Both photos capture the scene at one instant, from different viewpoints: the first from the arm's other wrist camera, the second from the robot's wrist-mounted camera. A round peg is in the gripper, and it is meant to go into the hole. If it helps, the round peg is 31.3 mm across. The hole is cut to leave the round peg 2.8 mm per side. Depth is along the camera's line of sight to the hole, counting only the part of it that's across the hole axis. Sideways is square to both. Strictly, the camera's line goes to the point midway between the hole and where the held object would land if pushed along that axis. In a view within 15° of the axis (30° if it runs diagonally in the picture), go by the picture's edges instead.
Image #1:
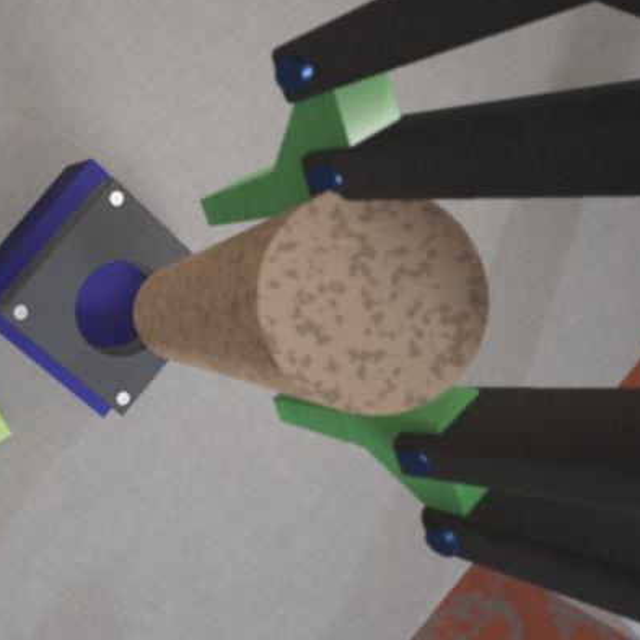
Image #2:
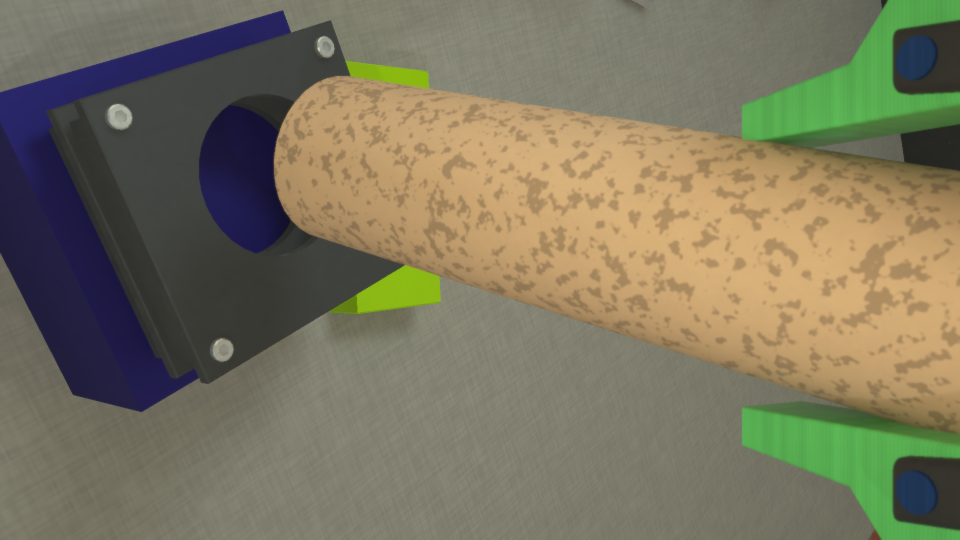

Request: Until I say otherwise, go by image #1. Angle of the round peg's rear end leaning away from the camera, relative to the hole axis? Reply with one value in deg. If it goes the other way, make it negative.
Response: -15
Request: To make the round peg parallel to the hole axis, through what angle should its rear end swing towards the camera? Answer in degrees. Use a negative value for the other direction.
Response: -15
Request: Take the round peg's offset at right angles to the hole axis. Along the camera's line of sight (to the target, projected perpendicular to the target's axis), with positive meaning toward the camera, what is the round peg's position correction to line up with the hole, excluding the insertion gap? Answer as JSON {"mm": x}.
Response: {"mm": 5.6}
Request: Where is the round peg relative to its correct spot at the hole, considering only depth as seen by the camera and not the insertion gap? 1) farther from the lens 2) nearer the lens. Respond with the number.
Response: 1
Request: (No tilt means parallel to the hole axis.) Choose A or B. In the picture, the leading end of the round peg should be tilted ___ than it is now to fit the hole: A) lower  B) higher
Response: B
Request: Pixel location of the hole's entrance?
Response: [122, 308]
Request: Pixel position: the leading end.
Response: [181, 313]
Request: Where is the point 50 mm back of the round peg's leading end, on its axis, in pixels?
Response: [225, 309]
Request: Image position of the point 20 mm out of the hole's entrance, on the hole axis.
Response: [141, 317]
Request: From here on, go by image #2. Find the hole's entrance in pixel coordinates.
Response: [274, 175]
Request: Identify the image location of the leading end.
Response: [339, 158]
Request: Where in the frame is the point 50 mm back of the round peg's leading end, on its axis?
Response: [553, 209]
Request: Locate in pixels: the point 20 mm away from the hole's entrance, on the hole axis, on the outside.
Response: [325, 168]
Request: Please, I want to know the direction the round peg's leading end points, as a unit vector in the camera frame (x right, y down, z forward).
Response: [-0.78, -0.24, 0.58]
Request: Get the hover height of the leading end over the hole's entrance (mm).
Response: 36.2 mm
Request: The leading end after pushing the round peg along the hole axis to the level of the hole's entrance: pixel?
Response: [241, 173]
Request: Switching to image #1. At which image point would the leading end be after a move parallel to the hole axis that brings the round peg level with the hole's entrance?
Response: [141, 298]
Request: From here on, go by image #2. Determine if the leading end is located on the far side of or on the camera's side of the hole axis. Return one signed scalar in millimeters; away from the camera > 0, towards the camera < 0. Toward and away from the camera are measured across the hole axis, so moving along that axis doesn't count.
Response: -8.2
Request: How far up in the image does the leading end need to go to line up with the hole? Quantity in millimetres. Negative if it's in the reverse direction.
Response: -1.4
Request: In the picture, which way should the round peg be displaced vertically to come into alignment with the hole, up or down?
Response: Down
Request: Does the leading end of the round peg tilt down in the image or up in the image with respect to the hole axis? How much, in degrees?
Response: up, 15°
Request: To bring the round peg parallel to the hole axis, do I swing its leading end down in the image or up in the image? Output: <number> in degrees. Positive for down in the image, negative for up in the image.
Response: 15
